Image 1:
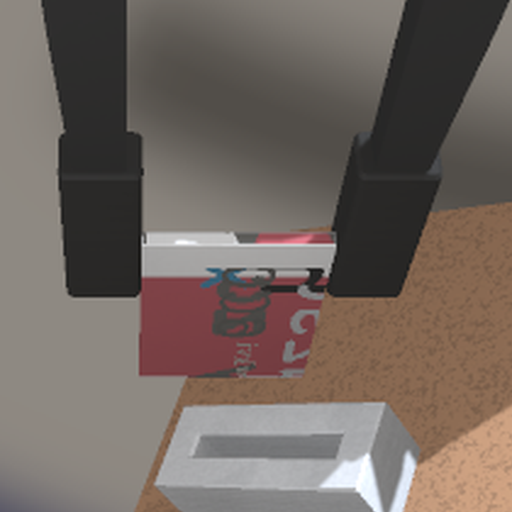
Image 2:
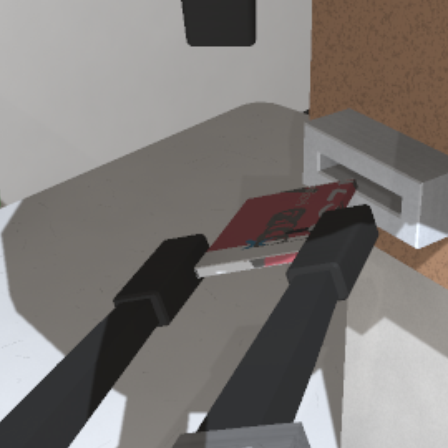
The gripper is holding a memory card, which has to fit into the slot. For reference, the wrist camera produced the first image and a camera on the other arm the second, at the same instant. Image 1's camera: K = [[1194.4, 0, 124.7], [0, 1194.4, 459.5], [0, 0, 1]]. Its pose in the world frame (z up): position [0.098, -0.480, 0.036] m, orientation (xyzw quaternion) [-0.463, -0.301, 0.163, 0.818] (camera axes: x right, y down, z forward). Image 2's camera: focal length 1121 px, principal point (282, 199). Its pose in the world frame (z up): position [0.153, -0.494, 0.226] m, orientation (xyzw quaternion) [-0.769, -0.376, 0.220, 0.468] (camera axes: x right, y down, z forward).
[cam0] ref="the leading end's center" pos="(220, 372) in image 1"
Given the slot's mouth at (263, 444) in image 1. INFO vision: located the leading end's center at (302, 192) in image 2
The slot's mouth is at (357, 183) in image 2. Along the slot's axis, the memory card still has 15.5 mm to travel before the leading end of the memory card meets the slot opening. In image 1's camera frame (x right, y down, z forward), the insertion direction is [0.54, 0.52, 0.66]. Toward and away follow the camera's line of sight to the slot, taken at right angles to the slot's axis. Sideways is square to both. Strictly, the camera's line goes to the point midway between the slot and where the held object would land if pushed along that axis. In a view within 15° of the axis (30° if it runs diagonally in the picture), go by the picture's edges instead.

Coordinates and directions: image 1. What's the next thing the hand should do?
Swing the memory card's tail end 22.7° to the left and 27.0° away from the viewer, pivoting on its leading end. Twist it 20.6° clockwise, as seen from its tail end. Shift the memory card 2.3 mm to the left and 1.6 mm toward the viewer. Then slide it straight in.
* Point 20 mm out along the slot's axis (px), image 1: (197, 370)
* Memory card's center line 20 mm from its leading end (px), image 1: (231, 294)
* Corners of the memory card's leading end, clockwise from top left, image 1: (138, 366), (301, 366), (302, 378), (139, 378)
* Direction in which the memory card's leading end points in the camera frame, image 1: [0.00, 0.45, 0.89]
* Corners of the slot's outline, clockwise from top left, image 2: (318, 154), (400, 197), (398, 215), (318, 171)
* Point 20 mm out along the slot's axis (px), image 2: (284, 210)
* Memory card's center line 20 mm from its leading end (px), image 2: (273, 234)
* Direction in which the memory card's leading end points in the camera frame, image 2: [0.29, -0.41, 0.86]
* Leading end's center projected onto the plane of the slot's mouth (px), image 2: (358, 172)
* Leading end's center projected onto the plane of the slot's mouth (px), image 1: (269, 428)
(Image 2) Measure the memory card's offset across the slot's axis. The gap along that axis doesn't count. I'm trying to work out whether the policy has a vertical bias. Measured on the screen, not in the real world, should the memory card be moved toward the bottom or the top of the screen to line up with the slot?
Bottom
